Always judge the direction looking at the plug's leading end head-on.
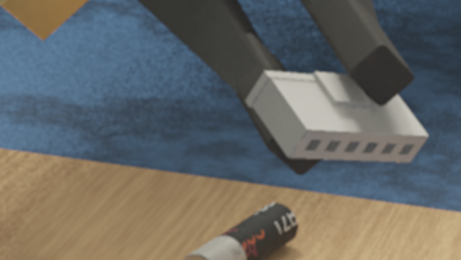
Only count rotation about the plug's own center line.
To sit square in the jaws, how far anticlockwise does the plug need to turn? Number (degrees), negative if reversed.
-25
